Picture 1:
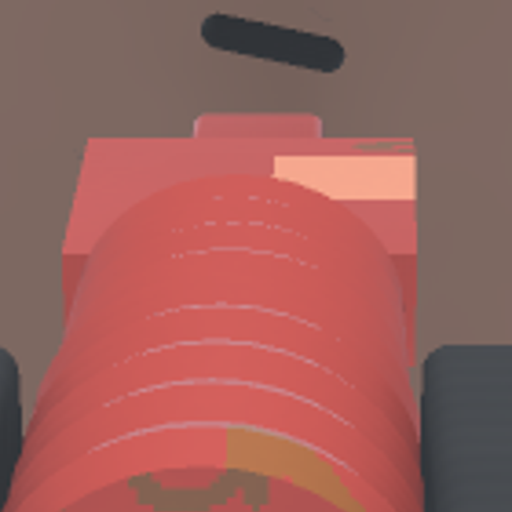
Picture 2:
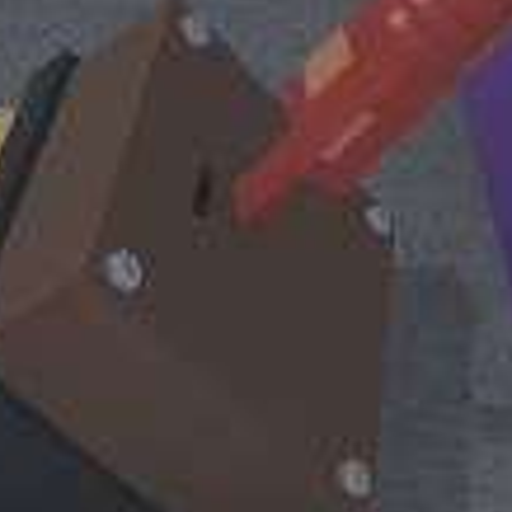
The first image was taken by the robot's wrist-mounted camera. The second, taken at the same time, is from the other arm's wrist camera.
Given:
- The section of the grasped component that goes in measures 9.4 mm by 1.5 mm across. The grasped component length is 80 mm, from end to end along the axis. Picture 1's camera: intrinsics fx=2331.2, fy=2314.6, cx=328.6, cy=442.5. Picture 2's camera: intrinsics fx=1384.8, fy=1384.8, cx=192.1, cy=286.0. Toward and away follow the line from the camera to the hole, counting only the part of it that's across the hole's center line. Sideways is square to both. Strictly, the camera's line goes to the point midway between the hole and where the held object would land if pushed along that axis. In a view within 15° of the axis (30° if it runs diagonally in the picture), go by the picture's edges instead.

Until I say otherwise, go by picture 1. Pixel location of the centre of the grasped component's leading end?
x=258, y=123
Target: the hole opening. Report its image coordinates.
x=272, y=43
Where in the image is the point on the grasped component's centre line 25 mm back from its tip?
x=247, y=233
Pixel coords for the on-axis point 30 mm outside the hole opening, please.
x=192, y=222
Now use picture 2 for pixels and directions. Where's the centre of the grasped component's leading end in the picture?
x=240, y=205
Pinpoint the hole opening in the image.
x=203, y=192
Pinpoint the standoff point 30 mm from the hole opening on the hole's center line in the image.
x=360, y=94
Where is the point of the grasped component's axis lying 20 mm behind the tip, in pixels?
x=329, y=120
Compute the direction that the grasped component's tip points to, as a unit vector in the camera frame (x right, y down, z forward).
[-0.63, 0.59, 0.51]
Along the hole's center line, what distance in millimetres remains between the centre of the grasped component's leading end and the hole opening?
2.8 mm
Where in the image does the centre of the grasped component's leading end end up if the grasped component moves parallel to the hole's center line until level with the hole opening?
x=226, y=214
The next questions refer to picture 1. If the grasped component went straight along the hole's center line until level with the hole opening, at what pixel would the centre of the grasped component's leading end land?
x=265, y=108
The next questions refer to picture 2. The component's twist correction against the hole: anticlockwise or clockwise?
The twist correction is clockwise.
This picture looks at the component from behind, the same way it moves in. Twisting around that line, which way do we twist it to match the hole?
Clockwise.
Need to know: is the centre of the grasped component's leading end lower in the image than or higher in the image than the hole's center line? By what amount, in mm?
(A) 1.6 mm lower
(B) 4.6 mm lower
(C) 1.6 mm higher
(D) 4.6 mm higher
B
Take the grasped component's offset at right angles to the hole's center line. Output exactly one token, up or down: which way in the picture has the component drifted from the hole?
down
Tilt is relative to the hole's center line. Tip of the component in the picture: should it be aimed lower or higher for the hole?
higher
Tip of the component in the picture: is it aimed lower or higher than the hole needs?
lower
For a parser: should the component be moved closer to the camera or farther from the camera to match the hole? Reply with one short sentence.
It should be moved closer to the camera.
